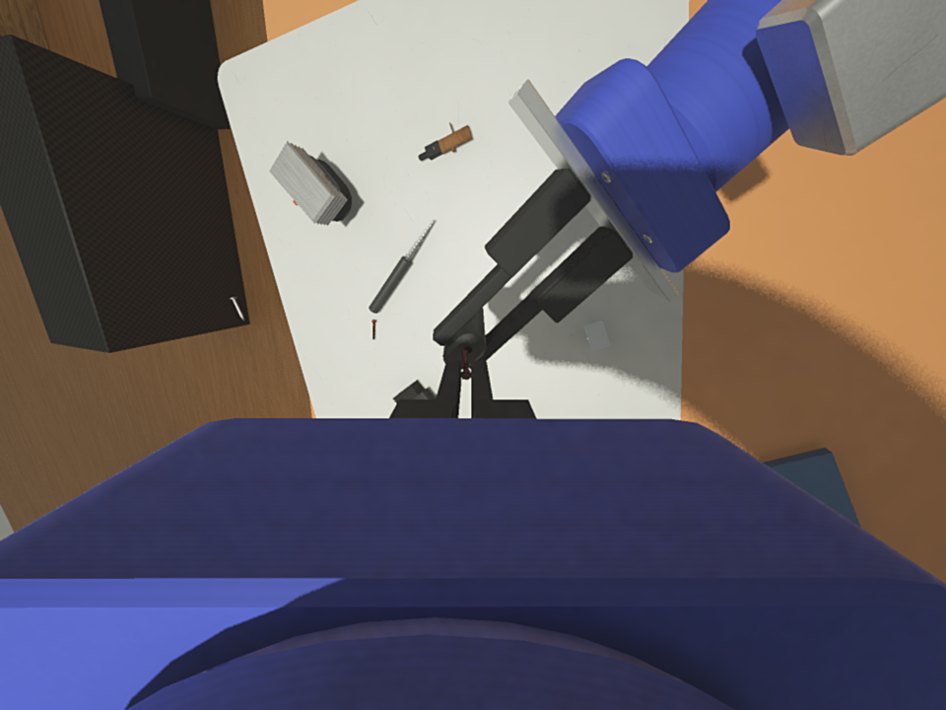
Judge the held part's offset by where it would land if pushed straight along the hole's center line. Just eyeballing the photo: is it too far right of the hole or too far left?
It's too far left.
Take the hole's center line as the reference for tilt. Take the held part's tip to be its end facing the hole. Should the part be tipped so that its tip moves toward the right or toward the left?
Its tip should move toward the right.
